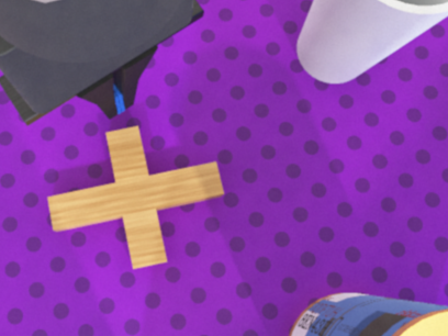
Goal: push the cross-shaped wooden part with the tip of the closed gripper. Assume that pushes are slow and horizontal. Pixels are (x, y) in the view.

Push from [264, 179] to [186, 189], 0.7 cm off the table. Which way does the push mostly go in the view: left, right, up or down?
left

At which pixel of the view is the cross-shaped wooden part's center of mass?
[136, 196]

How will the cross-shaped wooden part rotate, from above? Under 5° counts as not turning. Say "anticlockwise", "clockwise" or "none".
none
